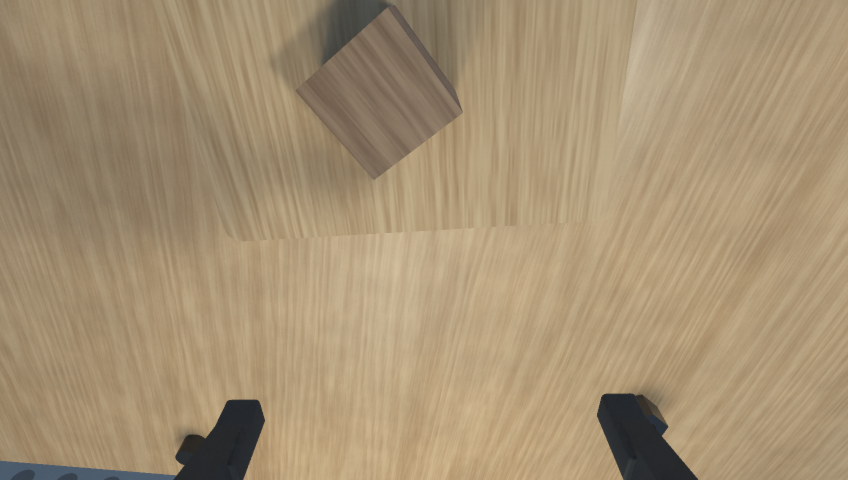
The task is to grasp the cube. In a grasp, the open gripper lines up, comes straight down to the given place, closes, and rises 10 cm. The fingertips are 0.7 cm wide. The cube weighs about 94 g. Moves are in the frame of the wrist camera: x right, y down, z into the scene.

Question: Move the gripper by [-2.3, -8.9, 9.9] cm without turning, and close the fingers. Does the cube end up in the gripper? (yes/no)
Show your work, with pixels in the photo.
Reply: Open fingertips: [290, 158] and [474, 154]
Their height above the table: 4.4 cm
Way in: clear.
The fingers overlap it by 1.0 cm from their tips.
They meet a corner or a slope.
That's too steep for friction to hold.
Answer: no

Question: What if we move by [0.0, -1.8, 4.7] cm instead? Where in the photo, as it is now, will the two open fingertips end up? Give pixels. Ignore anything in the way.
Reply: [307, 316] and [549, 312]
